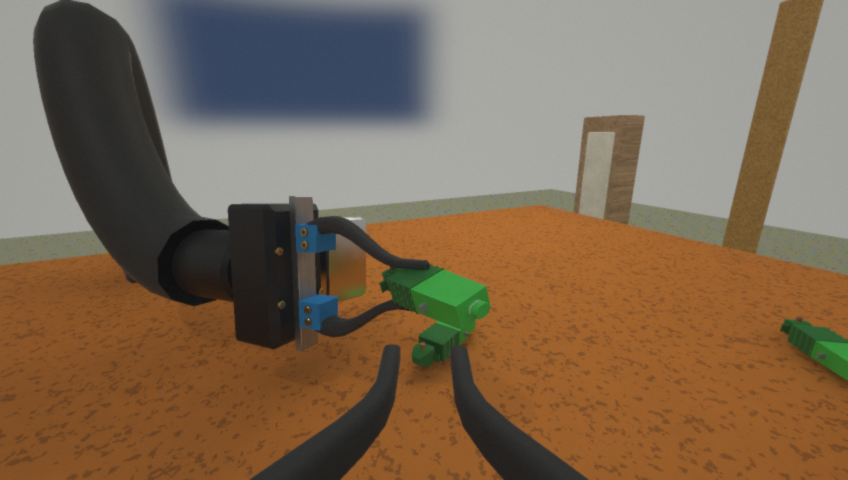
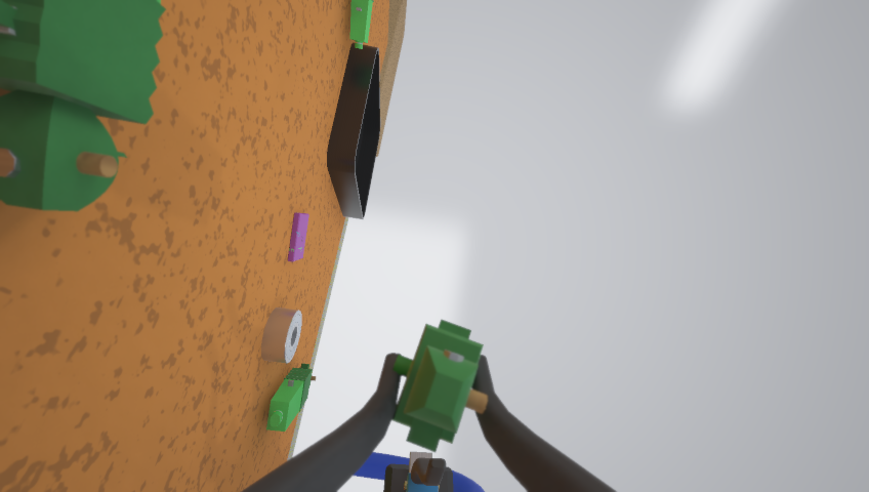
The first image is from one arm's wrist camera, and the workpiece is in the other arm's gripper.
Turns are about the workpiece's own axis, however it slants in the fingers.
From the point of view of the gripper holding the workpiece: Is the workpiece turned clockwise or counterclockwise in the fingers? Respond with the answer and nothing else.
Clockwise
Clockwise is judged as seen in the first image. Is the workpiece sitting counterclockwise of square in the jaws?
Yes
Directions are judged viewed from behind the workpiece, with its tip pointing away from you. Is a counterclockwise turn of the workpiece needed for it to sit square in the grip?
Yes
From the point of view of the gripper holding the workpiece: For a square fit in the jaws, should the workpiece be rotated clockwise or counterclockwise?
Counterclockwise
